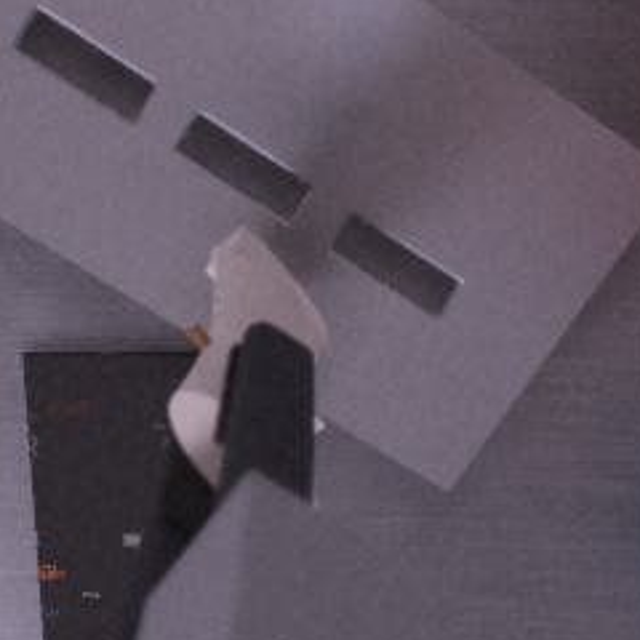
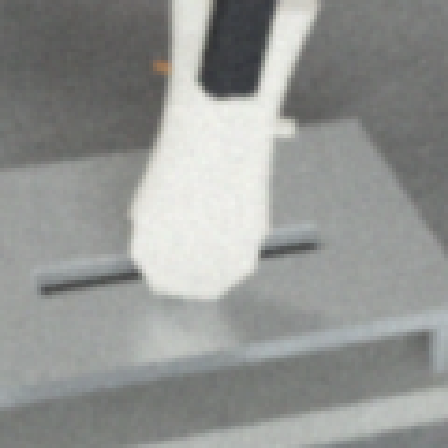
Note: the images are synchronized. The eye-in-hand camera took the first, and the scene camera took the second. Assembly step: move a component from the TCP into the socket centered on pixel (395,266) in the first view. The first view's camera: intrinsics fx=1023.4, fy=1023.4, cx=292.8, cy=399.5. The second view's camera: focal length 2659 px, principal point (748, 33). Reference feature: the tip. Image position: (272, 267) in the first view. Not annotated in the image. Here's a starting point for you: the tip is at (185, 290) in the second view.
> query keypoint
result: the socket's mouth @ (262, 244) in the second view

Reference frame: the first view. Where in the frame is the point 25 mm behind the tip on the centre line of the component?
(266, 317)
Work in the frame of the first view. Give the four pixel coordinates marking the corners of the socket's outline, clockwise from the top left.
(353, 213), (461, 283), (437, 318), (330, 249)
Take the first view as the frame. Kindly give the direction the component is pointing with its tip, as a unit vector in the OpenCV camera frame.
[0.02, -0.46, 0.89]
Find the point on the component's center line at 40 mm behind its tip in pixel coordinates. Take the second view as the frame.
(216, 138)
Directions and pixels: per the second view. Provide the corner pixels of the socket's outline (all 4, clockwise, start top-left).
(198, 243), (314, 224), (326, 245), (209, 265)
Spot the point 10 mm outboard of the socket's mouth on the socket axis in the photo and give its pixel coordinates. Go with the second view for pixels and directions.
(263, 204)
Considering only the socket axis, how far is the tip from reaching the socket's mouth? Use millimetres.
1.1 mm
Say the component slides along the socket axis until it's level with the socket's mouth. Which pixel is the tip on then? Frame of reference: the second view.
(185, 294)
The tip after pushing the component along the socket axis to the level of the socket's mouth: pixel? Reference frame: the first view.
(272, 266)
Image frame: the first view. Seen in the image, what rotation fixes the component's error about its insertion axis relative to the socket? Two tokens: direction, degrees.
anticlockwise 19
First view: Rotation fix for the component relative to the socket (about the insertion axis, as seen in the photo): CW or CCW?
CCW
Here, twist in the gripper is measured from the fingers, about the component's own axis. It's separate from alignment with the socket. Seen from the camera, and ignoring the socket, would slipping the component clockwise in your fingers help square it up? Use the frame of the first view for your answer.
No
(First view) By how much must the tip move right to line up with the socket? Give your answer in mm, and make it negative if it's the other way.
+23.7
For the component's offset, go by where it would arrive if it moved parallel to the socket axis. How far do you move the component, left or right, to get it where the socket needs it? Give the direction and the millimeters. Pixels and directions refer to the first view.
23.7 mm right
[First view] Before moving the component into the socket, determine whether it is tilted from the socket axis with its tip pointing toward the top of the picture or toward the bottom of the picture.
up
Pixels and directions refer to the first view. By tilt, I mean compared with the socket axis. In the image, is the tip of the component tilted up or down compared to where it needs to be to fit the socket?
up
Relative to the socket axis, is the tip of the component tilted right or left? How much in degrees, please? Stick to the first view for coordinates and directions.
right, 1°
